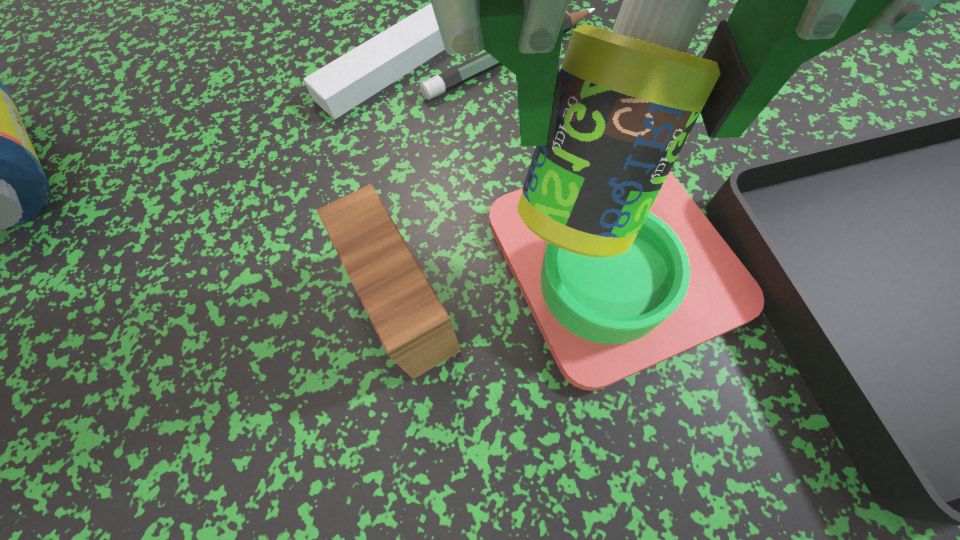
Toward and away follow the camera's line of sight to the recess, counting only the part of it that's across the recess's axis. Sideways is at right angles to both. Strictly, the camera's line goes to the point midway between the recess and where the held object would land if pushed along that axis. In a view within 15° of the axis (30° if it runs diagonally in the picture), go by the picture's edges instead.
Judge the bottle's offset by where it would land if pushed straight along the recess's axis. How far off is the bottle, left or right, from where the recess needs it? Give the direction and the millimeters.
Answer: 18.2 mm left
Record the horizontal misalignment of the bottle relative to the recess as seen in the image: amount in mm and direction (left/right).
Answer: 18.2 mm left
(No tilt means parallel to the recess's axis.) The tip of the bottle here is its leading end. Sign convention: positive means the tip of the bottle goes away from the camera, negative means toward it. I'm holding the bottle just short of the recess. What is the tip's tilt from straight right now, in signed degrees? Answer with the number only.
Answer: -34
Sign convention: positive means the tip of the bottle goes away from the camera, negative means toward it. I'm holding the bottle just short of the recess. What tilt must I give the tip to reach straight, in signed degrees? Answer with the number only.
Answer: 34
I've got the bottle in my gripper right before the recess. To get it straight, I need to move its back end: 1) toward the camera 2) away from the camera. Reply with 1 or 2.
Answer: 1
